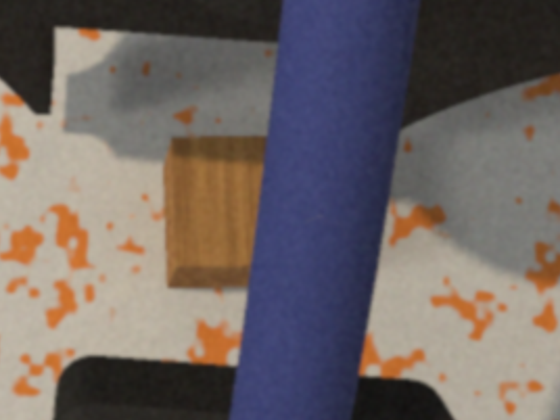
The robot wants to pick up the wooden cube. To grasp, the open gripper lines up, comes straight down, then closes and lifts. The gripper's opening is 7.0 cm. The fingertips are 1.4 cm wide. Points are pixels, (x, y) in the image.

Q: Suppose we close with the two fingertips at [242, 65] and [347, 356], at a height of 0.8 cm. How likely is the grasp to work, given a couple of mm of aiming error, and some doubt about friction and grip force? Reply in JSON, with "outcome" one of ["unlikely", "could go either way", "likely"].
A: {"outcome": "could go either way"}
